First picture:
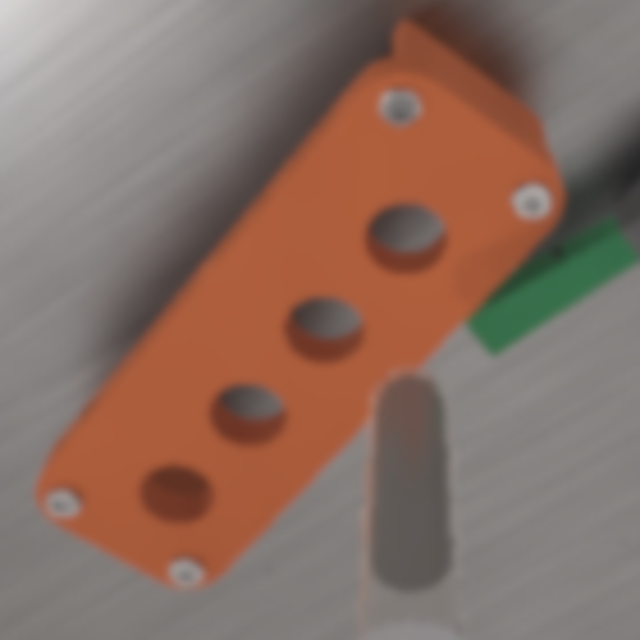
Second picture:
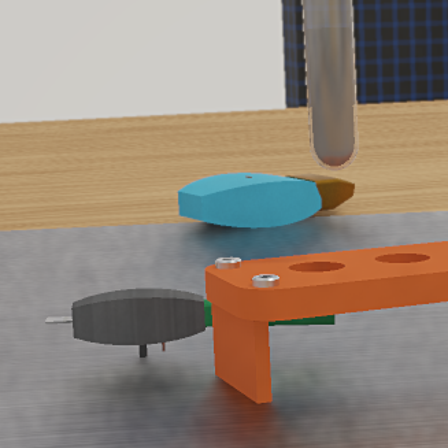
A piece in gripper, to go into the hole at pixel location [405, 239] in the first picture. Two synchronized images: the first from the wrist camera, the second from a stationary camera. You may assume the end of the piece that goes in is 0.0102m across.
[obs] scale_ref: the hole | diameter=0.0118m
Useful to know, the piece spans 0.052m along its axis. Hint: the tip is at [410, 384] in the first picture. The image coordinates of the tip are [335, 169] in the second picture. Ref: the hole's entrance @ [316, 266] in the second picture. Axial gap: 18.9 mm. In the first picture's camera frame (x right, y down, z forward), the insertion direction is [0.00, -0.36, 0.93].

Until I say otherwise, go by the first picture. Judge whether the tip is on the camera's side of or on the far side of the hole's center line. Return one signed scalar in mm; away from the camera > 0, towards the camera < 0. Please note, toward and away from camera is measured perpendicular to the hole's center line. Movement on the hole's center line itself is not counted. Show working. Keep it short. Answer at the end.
The first picture: tip at [410, 384], hole at [405, 239]
The second picture: tip at [335, 169], hole at [316, 266]
Let g be the gap along the axis, d the offset away from the first picture's camera, and s the offset to the right in the first picture
s ≈ 0.7 mm
In the first picture it looks 18.3 mm out along the axis: 0.52 g + 0.85 d = 18.3
In the second picture it looks 20.2 mm out along the axis: 0.98 g + 0.15 d + 0.09 s = 20.2
Solving: g = 19.0 mm, d = 9.9 mm
So: 9.9
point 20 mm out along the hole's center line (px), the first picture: [405, 324]
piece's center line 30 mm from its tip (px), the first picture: [410, 567]
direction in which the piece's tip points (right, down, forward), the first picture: [0.00, -0.34, 0.94]
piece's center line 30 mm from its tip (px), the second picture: [328, 23]
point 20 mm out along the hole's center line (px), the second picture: [313, 170]
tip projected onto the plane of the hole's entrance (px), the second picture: [338, 258]
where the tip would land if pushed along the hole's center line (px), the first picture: [410, 299]
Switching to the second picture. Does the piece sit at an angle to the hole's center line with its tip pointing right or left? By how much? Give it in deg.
right, 1 degree
